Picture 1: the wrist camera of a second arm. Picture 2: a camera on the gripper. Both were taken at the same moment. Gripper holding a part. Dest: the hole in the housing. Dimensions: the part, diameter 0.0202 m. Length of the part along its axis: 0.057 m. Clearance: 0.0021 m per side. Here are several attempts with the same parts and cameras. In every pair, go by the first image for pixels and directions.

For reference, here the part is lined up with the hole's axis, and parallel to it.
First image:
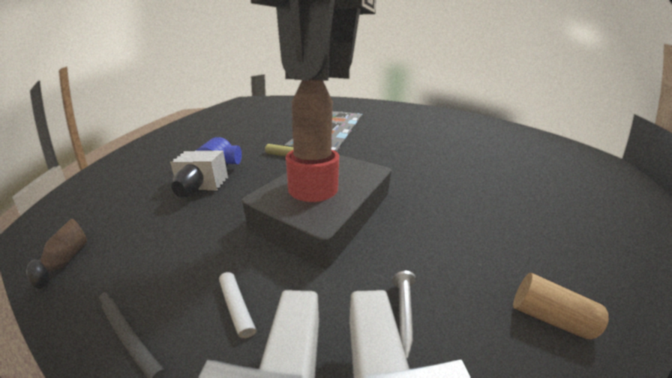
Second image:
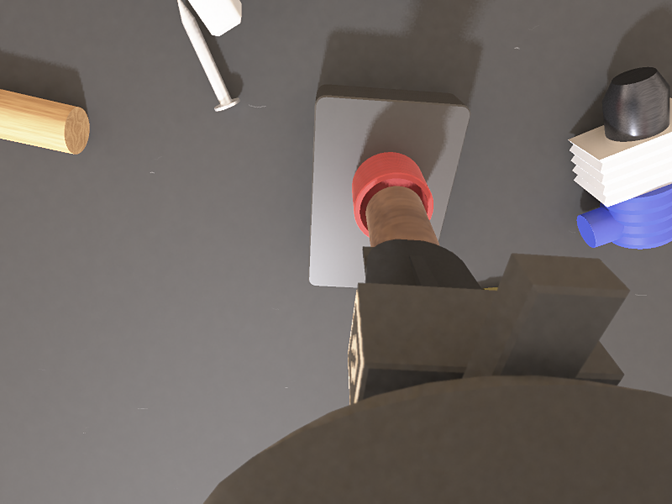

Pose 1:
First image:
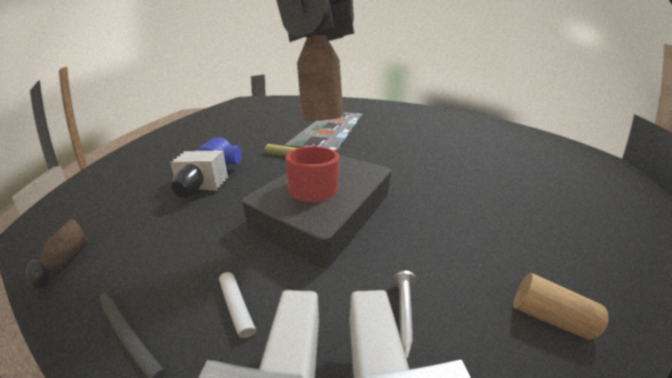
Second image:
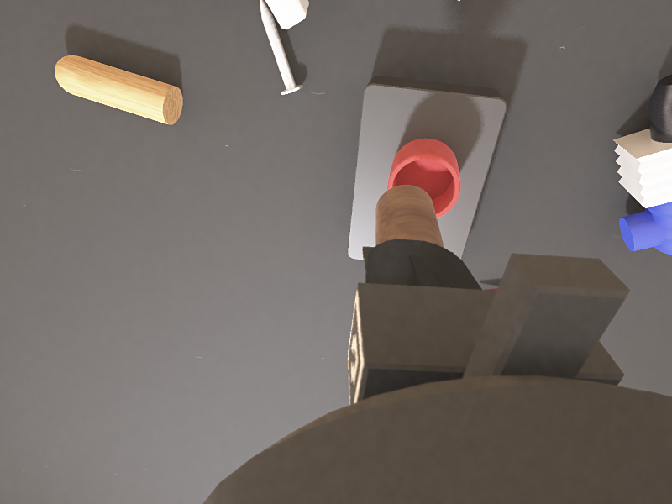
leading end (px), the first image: [322, 117]
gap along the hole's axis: 21.2 mm

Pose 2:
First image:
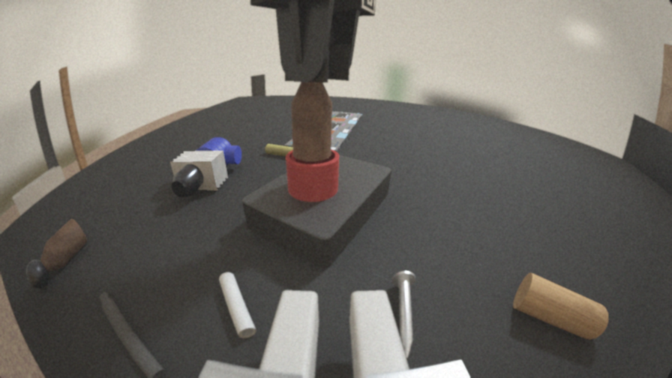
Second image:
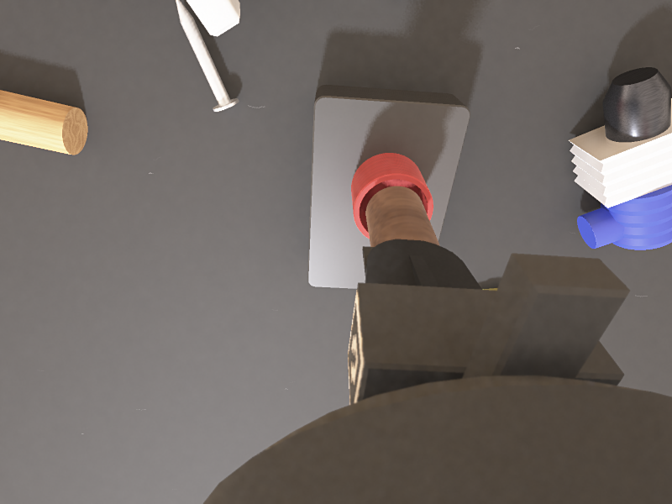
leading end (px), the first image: [312, 154]
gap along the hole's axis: 0.1 mm
